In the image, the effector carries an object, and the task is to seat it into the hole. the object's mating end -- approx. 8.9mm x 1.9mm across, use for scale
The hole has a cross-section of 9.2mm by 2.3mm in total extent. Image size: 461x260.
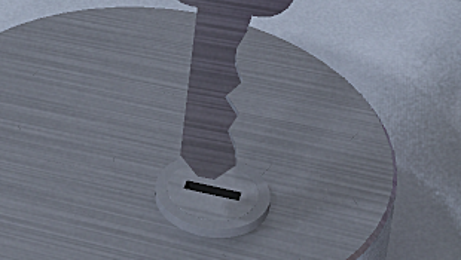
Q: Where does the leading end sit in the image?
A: (206,176)

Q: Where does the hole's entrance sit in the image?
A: (212,190)

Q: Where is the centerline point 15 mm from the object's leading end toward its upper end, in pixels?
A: (217,86)

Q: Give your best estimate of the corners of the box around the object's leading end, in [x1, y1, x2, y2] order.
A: [197, 172, 216, 179]

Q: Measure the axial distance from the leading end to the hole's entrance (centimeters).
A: 0.8

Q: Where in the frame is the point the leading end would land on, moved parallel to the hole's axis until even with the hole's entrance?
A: (203,216)

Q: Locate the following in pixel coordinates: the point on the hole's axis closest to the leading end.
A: (215,150)

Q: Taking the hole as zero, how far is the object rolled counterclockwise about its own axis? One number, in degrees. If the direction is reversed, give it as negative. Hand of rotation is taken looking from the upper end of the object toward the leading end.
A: 3

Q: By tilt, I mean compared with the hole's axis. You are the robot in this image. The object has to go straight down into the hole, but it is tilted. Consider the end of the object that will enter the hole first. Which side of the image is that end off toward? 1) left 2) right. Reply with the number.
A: 1

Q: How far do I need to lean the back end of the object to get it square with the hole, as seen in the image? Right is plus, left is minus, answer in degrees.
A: -2°

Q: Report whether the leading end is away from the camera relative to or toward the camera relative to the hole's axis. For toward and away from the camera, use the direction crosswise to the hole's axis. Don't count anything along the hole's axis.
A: toward

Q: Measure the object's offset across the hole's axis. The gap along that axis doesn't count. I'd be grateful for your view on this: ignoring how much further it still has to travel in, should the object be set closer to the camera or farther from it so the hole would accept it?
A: farther

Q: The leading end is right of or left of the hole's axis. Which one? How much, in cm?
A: 0.1 cm left

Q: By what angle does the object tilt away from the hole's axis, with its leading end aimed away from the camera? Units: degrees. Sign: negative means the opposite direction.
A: -19

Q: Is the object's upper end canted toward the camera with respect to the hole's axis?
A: no

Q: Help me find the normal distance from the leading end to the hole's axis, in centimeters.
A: 0.7
